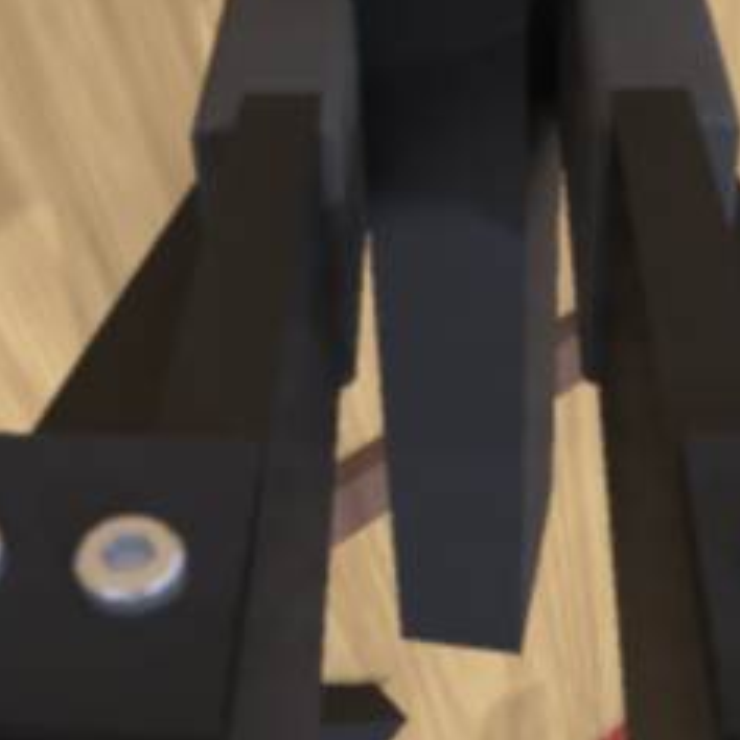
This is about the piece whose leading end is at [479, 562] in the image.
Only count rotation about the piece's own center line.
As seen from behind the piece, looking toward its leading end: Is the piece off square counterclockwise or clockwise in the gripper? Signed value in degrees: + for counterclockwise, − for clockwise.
-11
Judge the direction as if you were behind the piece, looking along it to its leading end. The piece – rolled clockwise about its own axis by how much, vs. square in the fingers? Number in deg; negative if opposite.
11
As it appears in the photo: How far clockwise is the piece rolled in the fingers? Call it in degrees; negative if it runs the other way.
11
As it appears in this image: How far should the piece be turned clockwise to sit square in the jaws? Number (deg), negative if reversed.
-11
